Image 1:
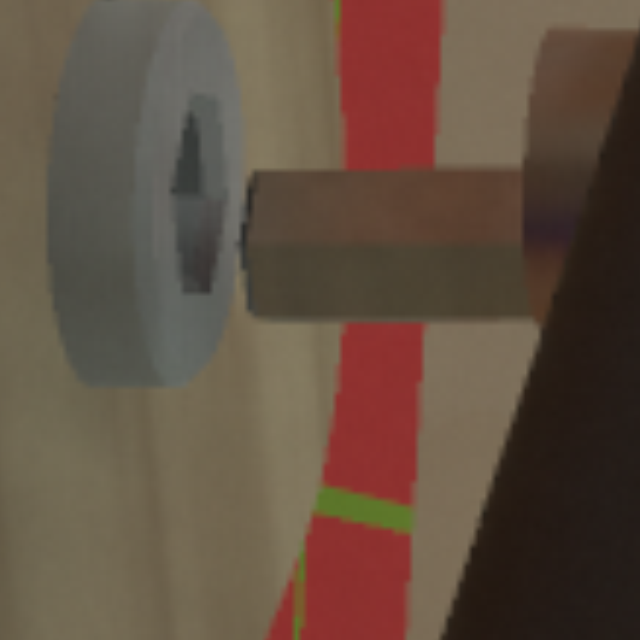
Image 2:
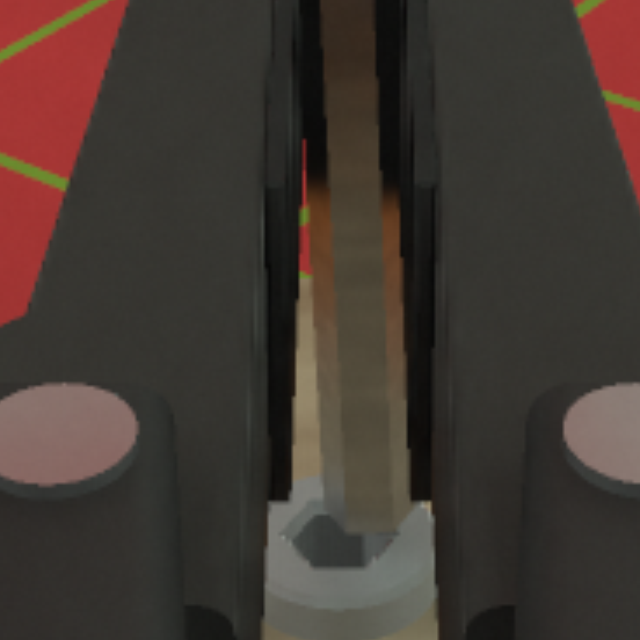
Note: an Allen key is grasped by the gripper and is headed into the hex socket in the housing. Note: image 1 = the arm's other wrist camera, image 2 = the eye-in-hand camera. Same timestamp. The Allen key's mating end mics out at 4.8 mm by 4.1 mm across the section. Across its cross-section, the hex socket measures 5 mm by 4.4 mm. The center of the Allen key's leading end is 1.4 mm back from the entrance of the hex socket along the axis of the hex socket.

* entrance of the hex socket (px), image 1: (200, 194)
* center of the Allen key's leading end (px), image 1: (257, 246)
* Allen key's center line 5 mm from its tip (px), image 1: (440, 245)
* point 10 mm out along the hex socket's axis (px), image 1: (568, 206)
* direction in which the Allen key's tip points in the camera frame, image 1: [-1.00, 0.00, 0.00]
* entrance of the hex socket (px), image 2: (339, 533)
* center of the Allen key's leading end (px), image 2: (370, 511)
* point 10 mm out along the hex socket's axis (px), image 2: (339, 376)
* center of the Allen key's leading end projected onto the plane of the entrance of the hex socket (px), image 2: (369, 532)
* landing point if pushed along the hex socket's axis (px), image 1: (206, 244)
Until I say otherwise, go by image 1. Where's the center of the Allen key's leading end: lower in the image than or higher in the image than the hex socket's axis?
lower
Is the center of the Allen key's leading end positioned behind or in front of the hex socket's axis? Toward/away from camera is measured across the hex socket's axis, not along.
behind
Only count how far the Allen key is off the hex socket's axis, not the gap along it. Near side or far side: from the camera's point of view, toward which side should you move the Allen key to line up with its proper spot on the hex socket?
Near side
